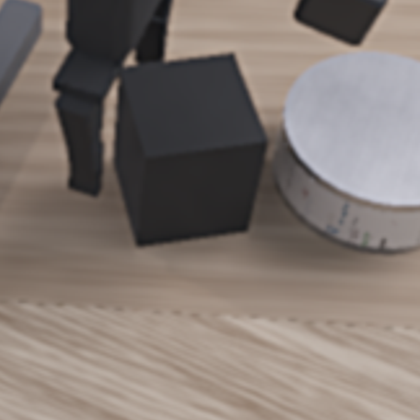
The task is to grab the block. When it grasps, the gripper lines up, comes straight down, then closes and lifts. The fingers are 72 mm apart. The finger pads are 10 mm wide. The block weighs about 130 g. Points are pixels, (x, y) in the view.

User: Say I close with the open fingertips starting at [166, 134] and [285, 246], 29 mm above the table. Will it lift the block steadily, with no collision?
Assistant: No.
